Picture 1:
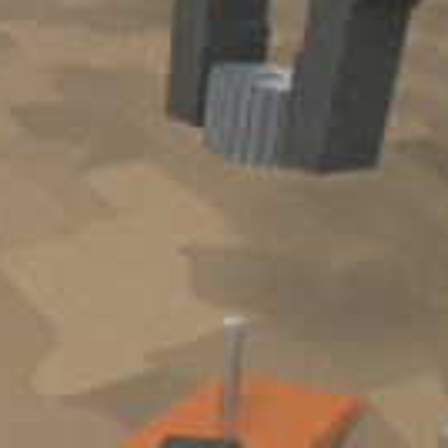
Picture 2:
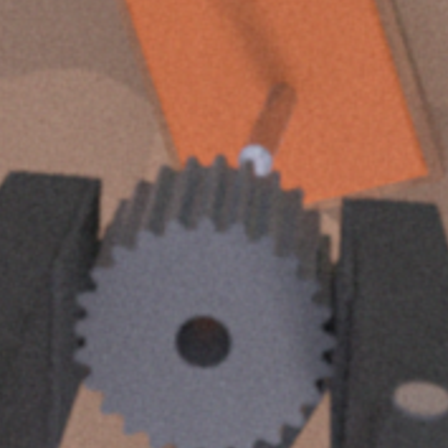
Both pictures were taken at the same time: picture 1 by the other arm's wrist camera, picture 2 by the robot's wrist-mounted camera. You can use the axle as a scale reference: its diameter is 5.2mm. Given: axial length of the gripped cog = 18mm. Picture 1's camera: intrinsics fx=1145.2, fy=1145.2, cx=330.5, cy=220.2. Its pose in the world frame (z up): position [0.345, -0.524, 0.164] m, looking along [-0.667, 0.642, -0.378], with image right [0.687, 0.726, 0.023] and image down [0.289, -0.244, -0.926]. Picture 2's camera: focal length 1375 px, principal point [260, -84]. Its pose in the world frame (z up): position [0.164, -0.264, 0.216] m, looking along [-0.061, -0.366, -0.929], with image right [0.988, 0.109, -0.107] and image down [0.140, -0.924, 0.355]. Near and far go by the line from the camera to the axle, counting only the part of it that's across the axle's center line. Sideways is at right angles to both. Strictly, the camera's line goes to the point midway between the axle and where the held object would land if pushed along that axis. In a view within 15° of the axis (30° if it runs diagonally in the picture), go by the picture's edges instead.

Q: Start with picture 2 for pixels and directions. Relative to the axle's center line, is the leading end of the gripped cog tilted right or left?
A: Left
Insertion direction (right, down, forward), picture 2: [0.16, -0.21, 0.97]
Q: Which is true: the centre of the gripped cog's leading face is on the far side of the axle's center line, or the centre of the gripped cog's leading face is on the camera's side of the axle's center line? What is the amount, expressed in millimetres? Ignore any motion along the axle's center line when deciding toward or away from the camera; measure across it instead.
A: Camera's side, 4 mm
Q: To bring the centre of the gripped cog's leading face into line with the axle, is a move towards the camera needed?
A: No
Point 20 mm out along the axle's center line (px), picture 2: [229, 221]
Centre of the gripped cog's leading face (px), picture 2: [217, 265]
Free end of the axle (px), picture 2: [253, 164]
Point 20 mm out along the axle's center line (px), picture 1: [238, 237]
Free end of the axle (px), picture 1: [233, 319]
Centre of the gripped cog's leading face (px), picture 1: [262, 152]
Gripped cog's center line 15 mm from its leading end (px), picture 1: [271, 88]
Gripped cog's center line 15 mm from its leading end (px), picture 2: [205, 329]
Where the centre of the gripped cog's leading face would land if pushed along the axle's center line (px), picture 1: [250, 318]
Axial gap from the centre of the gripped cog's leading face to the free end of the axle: 40 mm
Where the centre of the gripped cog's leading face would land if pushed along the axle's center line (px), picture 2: [269, 141]
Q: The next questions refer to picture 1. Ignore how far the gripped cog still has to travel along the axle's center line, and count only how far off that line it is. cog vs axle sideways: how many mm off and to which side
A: 4 mm, right
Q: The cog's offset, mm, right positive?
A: 4 mm
